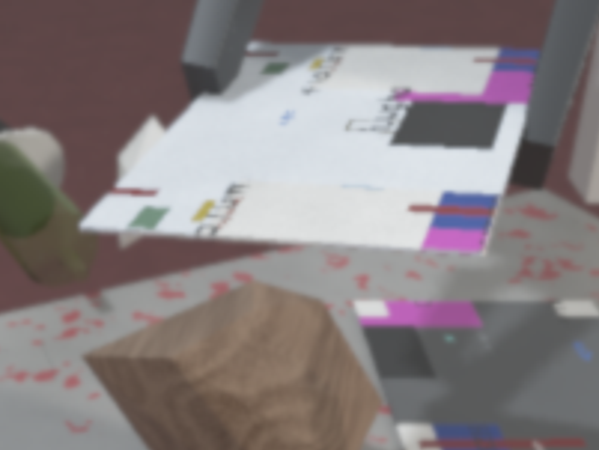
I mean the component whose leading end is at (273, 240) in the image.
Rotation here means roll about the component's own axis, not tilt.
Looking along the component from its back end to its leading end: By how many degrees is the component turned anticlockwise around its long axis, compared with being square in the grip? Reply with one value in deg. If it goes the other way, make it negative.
-11
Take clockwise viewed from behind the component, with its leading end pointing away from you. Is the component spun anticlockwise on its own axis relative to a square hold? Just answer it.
no
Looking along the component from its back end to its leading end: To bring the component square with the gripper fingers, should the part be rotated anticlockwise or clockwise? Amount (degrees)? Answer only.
11 degrees anticlockwise
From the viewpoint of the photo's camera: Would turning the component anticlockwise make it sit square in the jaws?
no
